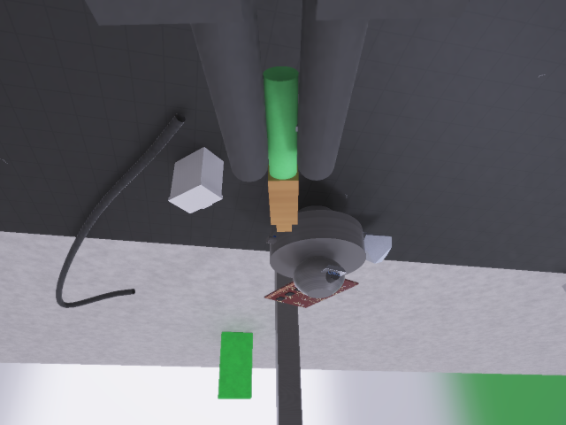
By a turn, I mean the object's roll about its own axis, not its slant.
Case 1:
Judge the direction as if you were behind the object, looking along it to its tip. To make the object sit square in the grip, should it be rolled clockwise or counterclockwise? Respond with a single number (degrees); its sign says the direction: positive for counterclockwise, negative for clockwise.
0

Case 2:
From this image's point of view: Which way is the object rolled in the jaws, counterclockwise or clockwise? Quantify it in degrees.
0°
